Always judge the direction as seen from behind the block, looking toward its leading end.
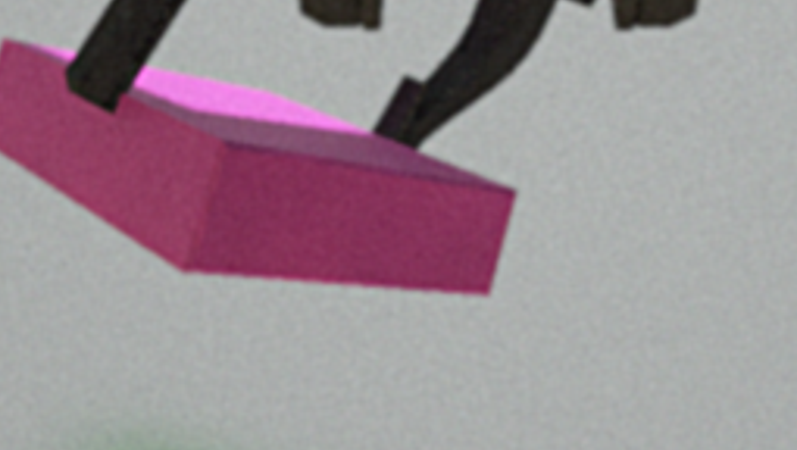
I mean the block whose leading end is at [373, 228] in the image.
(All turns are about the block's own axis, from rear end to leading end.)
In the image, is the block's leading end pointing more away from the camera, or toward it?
toward
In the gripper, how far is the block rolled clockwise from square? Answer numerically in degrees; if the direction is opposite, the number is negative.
16
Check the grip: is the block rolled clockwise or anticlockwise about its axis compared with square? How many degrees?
clockwise, 16°
